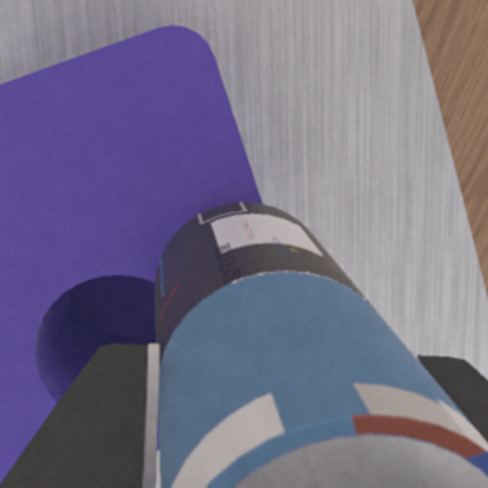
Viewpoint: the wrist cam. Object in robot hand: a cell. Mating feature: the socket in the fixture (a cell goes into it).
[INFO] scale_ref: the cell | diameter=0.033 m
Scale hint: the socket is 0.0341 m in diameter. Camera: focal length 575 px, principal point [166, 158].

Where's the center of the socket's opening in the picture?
[119, 353]
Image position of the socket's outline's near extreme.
[113, 275]
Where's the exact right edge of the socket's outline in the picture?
[202, 349]
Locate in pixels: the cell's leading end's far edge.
[243, 363]
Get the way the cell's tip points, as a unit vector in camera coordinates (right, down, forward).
[-0.03, -0.21, 0.98]
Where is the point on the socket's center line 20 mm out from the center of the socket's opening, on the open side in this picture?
[110, 417]
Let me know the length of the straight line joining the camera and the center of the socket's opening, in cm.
12.3 cm
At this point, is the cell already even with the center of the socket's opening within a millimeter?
no
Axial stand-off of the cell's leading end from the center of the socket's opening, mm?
4.2 mm
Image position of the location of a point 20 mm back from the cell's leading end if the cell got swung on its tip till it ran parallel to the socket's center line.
[258, 338]
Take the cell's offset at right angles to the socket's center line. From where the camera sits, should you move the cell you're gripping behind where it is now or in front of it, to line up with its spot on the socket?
Behind
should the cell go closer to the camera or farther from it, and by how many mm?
farther from the camera, 15.4 mm
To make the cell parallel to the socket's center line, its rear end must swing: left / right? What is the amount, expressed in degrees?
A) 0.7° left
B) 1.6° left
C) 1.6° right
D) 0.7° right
B
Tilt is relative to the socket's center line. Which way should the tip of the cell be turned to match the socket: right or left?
Right
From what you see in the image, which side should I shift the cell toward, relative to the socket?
The left
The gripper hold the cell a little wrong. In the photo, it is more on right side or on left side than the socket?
Right side
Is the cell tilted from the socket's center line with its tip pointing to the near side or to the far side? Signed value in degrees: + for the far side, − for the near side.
-0.6
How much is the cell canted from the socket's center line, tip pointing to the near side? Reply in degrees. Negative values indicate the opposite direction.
0.6
